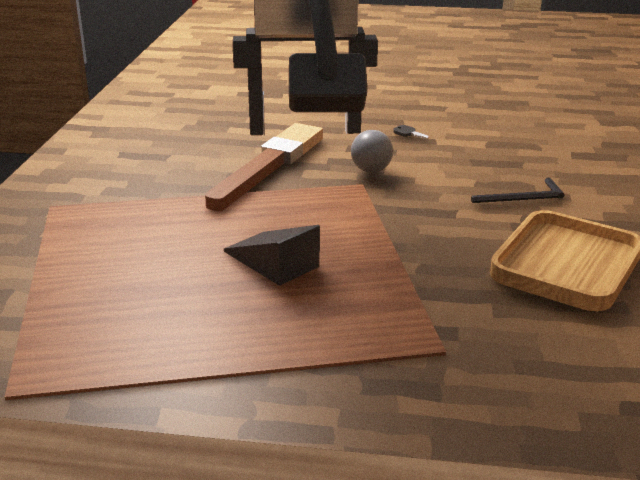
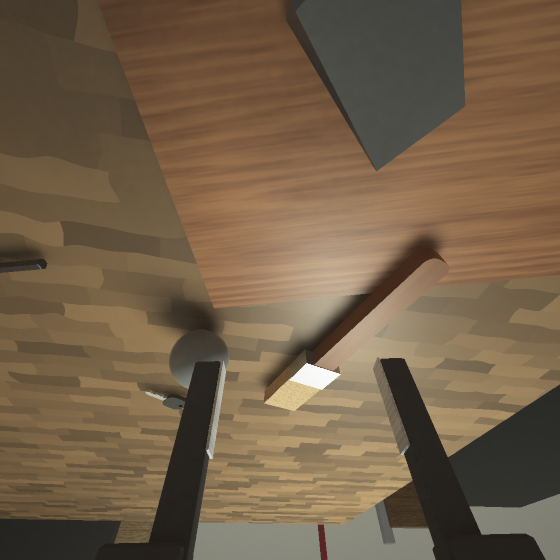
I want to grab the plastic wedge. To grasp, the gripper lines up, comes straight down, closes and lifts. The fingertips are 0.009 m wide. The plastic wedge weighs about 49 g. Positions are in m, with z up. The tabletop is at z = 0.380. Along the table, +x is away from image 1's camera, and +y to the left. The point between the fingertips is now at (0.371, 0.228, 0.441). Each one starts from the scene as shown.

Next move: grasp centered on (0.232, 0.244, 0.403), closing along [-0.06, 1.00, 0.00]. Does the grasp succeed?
No.

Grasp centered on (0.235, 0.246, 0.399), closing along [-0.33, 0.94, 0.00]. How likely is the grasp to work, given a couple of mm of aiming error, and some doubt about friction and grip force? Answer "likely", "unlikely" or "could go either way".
unlikely

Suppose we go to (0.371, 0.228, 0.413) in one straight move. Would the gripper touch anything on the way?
No
